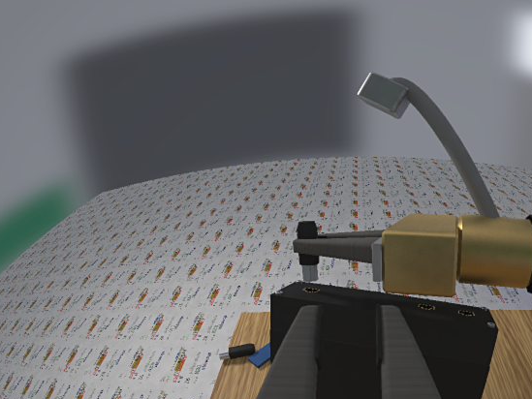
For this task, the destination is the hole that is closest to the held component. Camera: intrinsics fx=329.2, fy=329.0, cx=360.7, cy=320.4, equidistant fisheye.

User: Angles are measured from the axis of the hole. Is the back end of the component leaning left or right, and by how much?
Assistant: Left, 7°
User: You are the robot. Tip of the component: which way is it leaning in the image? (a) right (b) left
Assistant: a
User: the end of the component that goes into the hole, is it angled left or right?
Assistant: right
